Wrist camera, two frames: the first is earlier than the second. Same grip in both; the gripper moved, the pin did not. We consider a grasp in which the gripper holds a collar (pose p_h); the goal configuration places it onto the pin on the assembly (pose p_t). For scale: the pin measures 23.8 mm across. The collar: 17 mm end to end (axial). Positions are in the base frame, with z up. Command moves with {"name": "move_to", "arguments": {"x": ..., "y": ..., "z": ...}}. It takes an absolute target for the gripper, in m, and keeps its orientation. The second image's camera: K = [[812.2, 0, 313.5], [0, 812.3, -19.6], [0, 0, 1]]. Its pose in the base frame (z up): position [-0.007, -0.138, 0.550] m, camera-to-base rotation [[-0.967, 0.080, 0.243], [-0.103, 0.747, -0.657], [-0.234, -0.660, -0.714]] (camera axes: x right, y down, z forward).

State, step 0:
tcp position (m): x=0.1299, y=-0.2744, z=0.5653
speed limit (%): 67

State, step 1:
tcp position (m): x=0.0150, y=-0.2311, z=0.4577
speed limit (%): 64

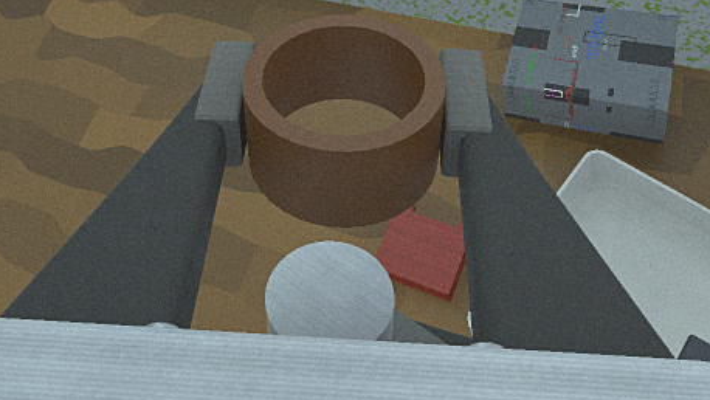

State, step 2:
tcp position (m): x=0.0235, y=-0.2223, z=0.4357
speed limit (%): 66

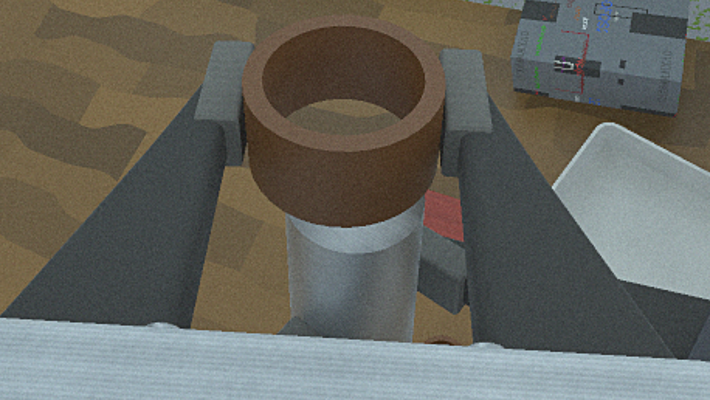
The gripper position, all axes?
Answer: x=0.0235, y=-0.2223, z=0.4357
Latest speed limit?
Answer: 66%
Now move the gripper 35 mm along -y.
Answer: {"name": "move_to", "arguments": {"x": 0.0235, "y": -0.2573, "z": 0.4357}}
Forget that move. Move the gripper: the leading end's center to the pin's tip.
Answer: {"name": "move_to", "arguments": {"x": 0.0219, "y": -0.2165, "z": 0.4315}}
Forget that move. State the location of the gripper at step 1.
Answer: x=0.0150, y=-0.2311, z=0.4577
